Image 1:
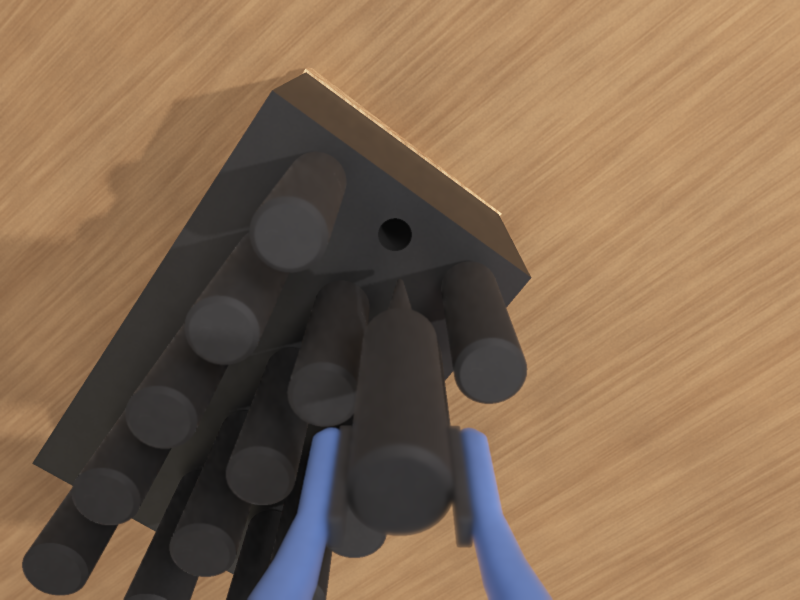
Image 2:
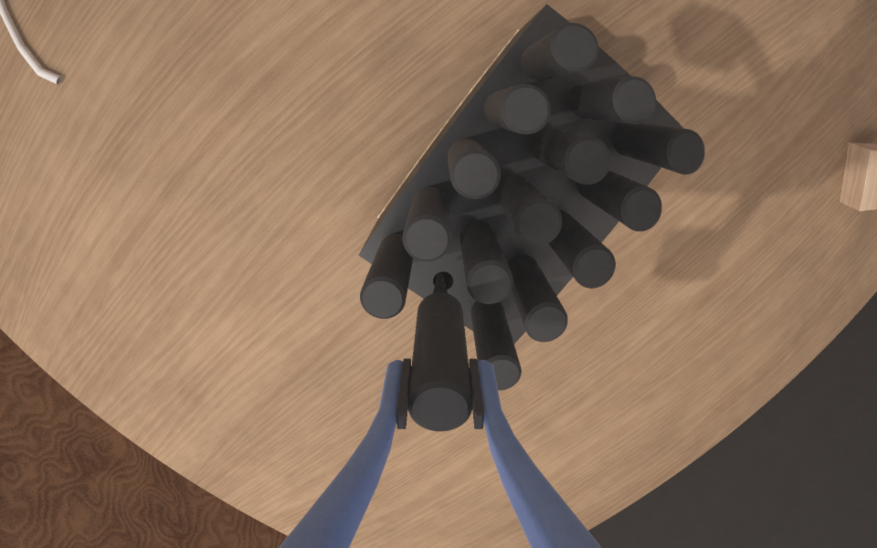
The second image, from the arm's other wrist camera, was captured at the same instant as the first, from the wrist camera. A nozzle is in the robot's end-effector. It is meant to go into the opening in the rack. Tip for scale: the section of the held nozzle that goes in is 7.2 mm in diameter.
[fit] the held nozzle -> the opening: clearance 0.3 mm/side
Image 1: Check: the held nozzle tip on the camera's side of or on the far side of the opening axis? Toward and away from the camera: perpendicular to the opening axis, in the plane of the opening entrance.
Far side
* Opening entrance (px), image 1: (395, 234)
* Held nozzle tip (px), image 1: (399, 282)
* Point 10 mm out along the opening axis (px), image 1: (394, 247)
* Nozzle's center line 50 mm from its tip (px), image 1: (399, 391)
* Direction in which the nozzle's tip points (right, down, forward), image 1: [0.00, -0.36, 0.93]
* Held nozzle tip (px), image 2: (440, 273)
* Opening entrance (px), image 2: (443, 281)
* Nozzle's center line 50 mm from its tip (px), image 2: (440, 345)
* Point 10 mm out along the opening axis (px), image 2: (443, 291)
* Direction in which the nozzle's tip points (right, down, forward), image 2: [0.00, -0.37, 0.93]
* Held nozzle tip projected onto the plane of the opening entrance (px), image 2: (440, 262)
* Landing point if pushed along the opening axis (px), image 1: (399, 265)
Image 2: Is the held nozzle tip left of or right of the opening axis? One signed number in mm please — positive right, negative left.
-1.1
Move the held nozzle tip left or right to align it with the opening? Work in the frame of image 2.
Right
